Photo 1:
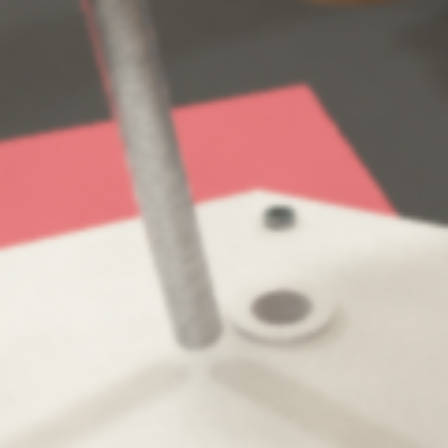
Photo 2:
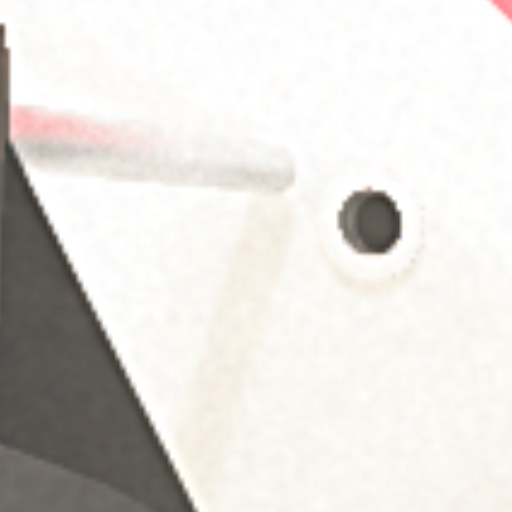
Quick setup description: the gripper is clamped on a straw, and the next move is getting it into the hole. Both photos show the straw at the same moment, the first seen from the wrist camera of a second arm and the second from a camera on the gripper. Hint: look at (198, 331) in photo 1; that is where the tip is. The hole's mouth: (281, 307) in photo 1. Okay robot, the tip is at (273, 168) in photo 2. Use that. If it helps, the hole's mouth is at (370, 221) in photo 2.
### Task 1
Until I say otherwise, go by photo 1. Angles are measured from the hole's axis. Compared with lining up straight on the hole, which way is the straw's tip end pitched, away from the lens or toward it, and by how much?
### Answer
Away from the lens, 13°

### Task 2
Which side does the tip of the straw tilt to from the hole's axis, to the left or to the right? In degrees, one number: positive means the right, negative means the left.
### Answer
7

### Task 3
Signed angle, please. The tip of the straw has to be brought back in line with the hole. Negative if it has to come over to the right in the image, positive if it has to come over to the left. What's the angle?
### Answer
7°

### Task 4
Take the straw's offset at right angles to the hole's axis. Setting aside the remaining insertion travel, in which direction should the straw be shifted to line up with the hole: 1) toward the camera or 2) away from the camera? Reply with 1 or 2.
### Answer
2

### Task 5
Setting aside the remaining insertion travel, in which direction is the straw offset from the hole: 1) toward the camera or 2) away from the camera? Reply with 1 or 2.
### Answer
1
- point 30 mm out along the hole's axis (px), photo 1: (272, 83)
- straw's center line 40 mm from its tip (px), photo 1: (131, 68)
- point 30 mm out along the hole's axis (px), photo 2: (352, 220)
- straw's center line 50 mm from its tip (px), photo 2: (89, 145)
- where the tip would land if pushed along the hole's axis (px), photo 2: (275, 168)
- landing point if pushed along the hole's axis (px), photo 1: (199, 348)

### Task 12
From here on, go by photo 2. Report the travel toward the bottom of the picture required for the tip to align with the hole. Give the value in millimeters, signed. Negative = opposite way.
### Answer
6

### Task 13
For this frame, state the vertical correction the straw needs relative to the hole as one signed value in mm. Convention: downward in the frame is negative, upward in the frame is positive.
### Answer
-6 mm
